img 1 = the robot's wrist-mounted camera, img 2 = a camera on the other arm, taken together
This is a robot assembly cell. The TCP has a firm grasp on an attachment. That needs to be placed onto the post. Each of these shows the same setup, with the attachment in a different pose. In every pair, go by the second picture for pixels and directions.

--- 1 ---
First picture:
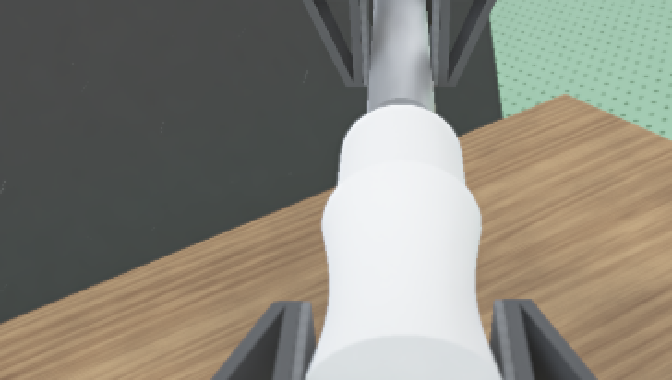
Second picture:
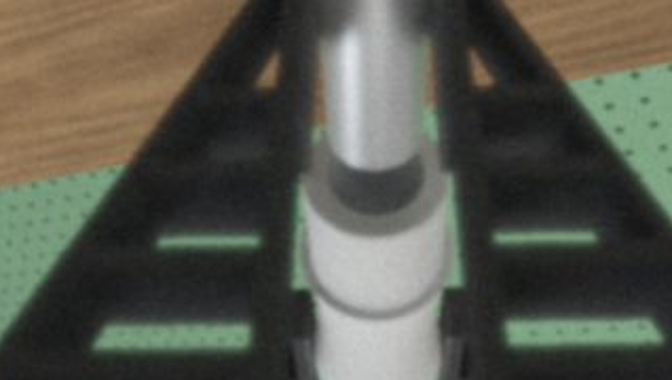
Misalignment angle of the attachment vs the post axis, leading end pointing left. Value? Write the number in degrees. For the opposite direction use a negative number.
0.0
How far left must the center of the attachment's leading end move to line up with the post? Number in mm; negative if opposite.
0.0

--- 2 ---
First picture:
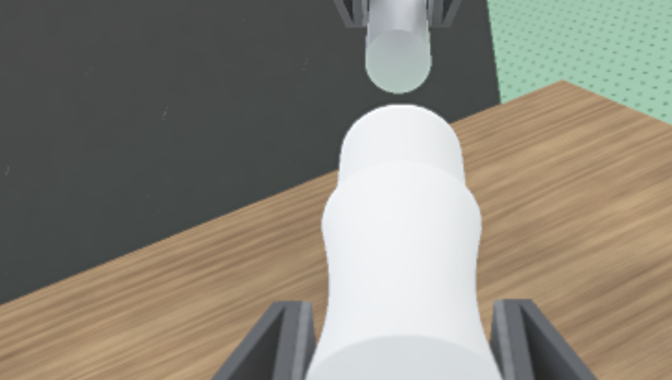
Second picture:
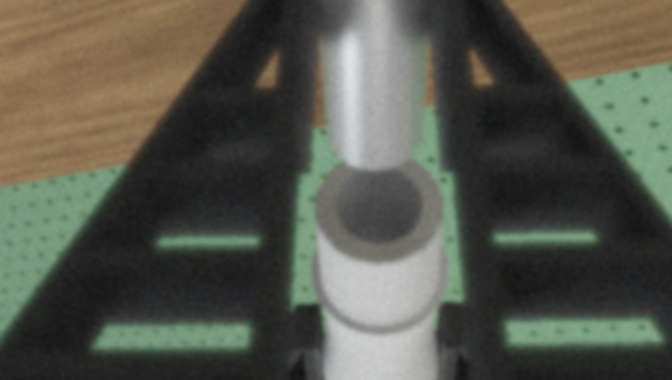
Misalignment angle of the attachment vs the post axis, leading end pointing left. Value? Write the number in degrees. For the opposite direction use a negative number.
0.0
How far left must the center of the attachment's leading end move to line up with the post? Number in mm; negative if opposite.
0.4

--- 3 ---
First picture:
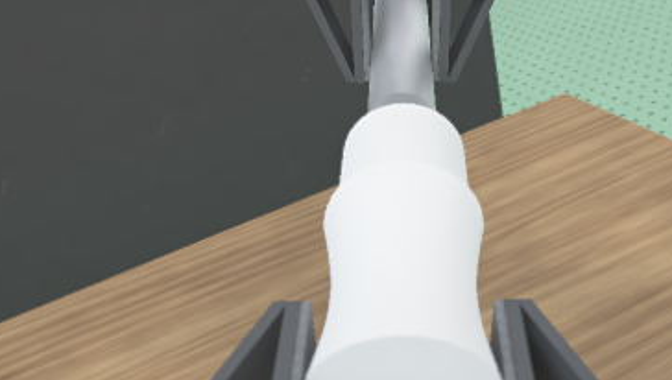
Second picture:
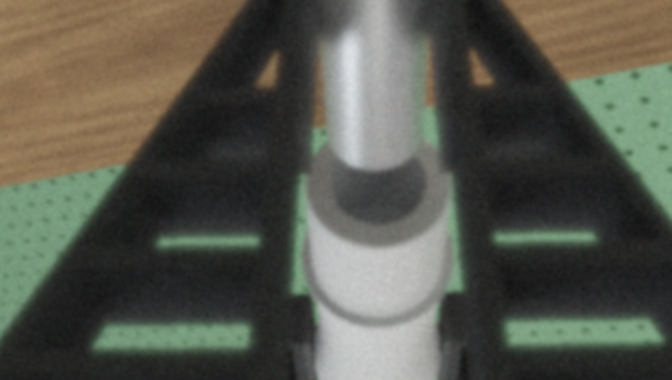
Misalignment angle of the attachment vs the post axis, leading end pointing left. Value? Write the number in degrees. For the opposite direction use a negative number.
-0.5
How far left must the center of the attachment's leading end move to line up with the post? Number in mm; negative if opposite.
0.3

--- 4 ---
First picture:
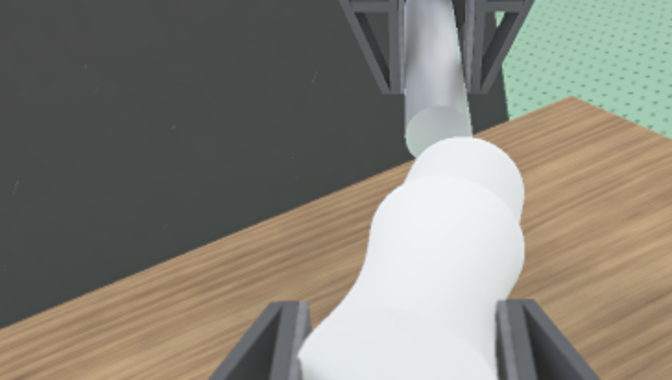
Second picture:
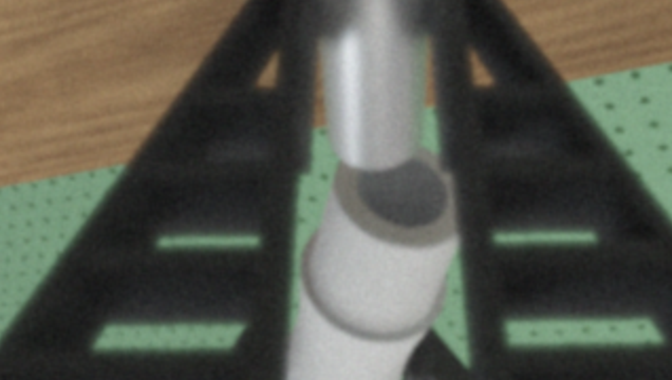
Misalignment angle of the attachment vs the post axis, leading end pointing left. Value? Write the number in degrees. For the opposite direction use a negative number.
-12.5
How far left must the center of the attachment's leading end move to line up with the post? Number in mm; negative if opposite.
3.6

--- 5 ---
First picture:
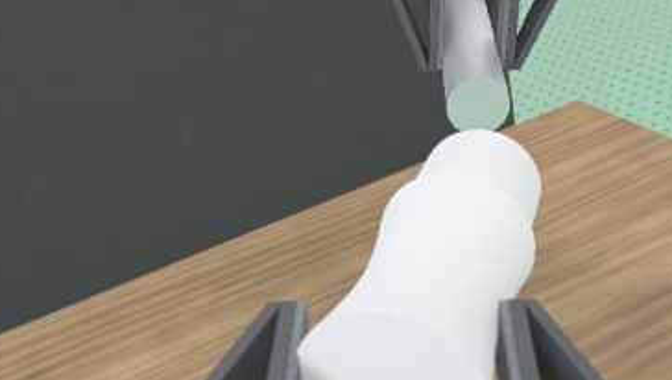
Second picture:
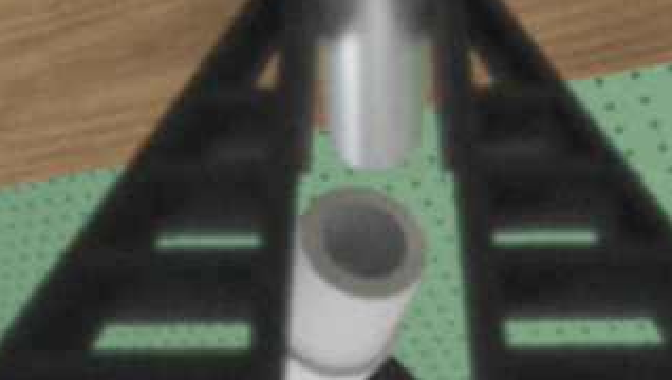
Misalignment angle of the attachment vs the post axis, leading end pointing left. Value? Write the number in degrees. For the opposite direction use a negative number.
-16.3
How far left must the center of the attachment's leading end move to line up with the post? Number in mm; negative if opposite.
-1.7
